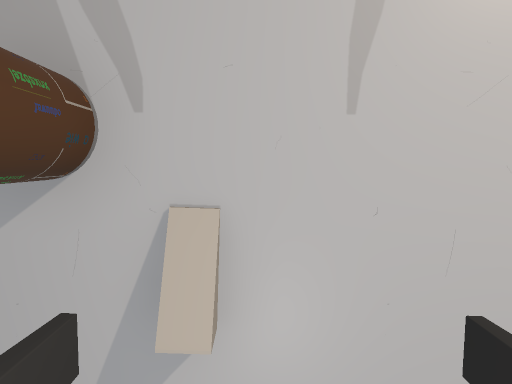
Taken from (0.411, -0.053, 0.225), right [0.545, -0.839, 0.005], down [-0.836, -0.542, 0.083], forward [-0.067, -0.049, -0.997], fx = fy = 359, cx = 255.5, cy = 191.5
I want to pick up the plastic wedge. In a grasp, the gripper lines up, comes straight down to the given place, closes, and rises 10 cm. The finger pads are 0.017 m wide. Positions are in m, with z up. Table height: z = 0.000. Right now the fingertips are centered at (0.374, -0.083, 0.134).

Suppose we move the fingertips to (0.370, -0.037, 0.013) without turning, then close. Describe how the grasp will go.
The fingers miss it, and close on air.
